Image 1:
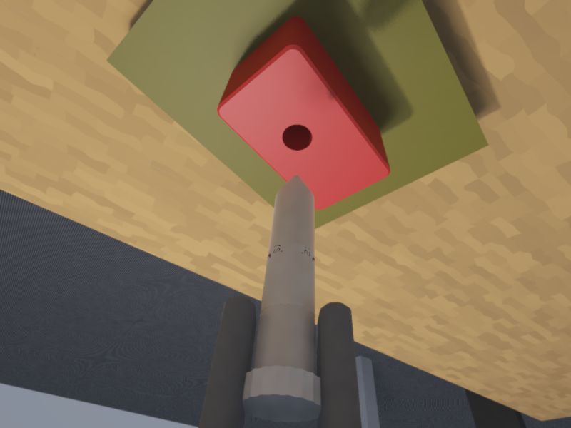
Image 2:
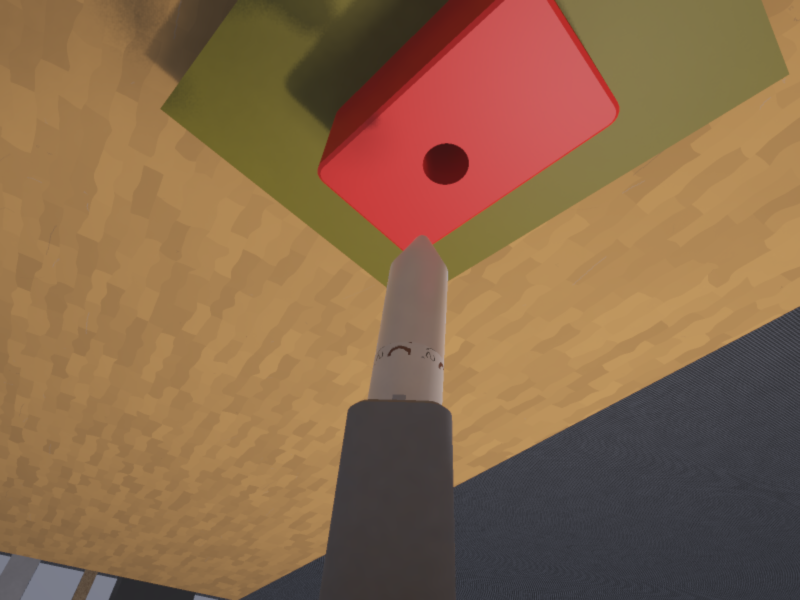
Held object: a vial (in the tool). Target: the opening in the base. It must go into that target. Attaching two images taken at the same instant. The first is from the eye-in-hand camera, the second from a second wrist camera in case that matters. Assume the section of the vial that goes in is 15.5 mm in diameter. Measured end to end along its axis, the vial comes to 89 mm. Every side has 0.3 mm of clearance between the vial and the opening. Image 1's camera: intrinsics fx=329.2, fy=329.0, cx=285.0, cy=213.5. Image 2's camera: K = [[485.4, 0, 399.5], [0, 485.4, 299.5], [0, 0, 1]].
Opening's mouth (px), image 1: (297, 137)
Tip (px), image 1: (296, 178)
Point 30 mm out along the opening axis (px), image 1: (295, 172)
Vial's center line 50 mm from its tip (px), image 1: (290, 273)
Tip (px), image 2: (422, 240)
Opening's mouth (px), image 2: (445, 164)
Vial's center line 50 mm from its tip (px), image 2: (406, 387)
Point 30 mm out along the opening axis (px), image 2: (446, 215)
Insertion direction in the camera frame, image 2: [0.06, -0.71, 0.70]
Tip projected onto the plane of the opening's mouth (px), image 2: (425, 163)
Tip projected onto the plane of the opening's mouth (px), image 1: (299, 126)
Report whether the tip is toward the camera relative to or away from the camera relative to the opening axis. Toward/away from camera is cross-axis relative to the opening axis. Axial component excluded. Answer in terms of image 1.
Toward
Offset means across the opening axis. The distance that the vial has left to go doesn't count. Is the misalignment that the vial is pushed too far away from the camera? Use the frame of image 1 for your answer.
No
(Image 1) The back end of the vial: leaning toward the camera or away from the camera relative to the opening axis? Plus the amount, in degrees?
Toward, 2 degrees
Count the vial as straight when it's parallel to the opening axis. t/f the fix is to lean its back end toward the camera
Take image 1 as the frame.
false
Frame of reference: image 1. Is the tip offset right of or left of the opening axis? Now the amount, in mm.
Right, 0.7 mm
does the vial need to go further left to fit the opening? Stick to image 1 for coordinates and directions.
yes
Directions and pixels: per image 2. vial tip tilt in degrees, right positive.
2
